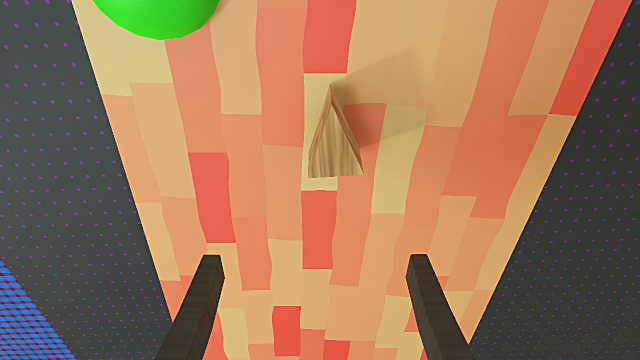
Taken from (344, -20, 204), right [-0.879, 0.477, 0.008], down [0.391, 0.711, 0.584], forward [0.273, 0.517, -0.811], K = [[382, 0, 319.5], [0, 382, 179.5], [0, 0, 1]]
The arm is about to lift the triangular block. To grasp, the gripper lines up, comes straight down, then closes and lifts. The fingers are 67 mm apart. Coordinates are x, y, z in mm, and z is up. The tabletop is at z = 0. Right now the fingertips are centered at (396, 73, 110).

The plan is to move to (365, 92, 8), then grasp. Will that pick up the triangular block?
No

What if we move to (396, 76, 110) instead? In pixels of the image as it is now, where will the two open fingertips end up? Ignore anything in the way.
(227, 271) and (410, 270)

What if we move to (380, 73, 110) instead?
(259, 252) and (449, 252)

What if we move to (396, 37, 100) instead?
(162, 178) and (362, 178)

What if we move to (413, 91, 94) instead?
(223, 275) and (377, 275)
